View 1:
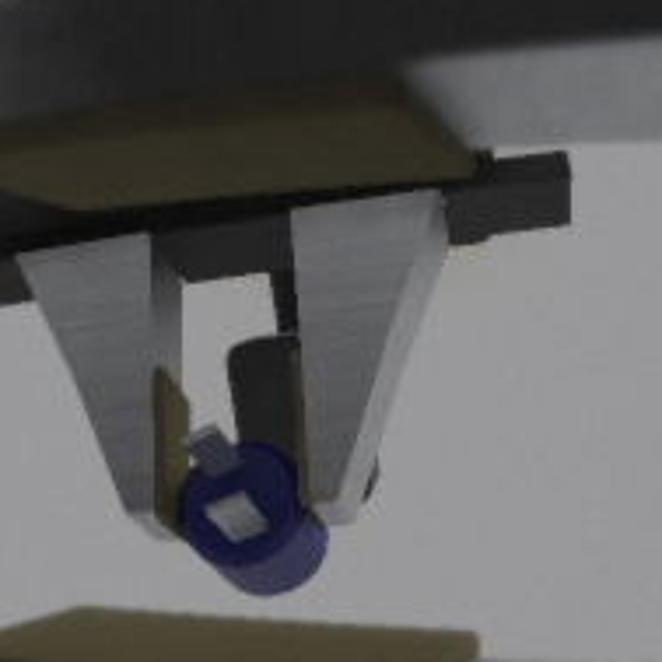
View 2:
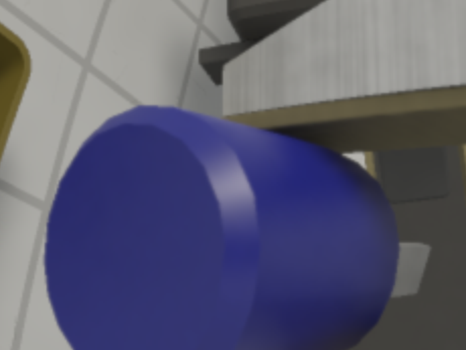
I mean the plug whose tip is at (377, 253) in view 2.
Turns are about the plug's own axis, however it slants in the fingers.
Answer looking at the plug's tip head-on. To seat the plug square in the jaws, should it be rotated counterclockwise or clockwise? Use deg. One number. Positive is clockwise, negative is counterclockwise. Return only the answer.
18

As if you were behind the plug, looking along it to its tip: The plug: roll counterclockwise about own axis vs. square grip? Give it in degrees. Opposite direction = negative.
-18
